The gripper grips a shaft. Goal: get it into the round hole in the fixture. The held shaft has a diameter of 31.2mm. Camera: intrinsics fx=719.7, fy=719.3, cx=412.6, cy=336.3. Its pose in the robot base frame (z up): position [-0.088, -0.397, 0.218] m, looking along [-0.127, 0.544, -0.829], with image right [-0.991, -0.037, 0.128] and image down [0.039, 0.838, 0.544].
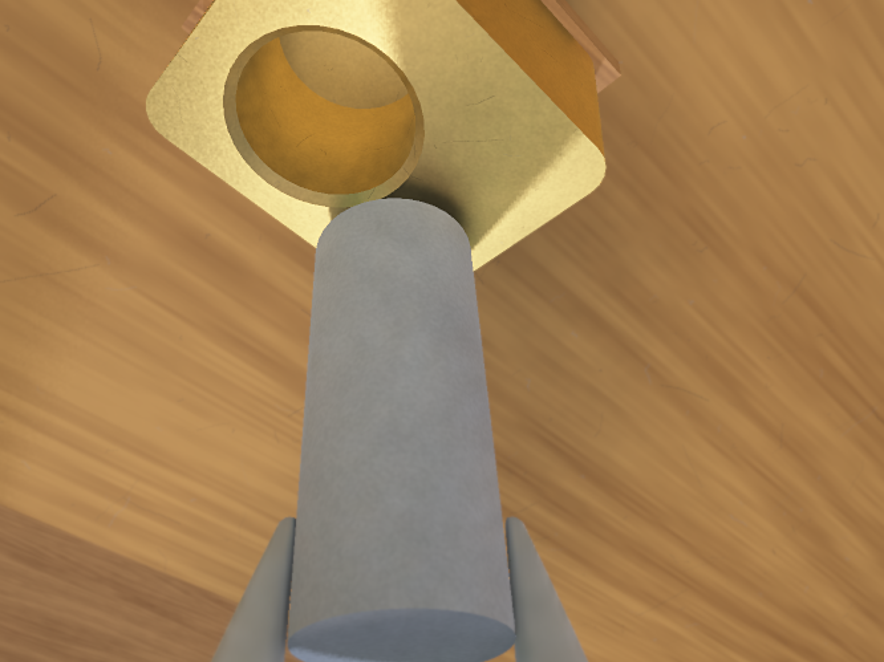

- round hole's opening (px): x=323, y=125
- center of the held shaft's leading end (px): x=393, y=258
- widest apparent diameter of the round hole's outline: 188 px
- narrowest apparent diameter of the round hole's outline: 155 px
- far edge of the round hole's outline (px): x=309, y=196
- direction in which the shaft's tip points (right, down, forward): [-0.03, -0.78, 0.62]
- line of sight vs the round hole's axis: 34°
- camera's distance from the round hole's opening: 13.9 cm
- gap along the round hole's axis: 7.1 mm
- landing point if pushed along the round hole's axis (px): x=397, y=235
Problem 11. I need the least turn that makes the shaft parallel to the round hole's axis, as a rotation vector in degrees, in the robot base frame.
[3, 8, -3]
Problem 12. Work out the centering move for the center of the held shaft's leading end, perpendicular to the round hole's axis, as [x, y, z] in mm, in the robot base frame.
[14.7, -23.8, 3.1]
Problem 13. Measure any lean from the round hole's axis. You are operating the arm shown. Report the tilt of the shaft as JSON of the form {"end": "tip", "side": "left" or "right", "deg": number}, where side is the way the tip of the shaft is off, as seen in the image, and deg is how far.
{"end": "tip", "side": "left", "deg": 9}
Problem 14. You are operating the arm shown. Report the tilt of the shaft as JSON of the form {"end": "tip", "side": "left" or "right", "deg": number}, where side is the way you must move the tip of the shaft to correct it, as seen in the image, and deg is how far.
{"end": "tip", "side": "right", "deg": 9}
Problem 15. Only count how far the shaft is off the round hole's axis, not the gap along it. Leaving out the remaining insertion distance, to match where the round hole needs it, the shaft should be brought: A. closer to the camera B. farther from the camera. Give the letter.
A
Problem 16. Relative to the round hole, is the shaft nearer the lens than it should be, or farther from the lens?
Farther
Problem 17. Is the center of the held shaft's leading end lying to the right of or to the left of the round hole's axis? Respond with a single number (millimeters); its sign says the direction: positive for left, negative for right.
-19.4
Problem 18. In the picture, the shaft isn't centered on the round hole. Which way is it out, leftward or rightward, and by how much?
Rightward, 19.4 mm
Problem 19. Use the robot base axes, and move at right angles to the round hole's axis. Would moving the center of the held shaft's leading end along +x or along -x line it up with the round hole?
+x
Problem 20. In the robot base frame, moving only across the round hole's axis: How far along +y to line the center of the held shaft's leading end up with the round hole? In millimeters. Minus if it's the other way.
-23.8
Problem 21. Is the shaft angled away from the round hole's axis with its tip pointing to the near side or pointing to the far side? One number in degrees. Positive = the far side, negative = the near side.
-1
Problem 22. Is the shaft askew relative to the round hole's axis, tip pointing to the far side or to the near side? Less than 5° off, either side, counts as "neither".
neither
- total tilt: 9°
